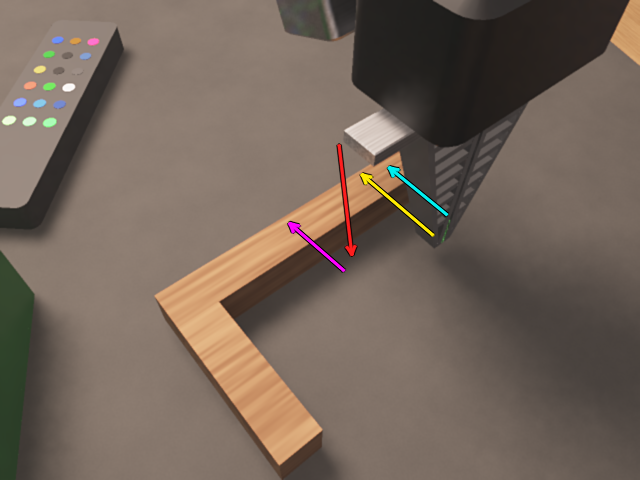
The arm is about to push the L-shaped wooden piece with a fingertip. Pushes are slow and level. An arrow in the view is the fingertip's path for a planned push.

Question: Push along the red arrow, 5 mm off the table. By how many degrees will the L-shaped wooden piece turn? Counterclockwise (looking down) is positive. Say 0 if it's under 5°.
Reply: -21

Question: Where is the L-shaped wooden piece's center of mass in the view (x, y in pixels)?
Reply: (293, 275)
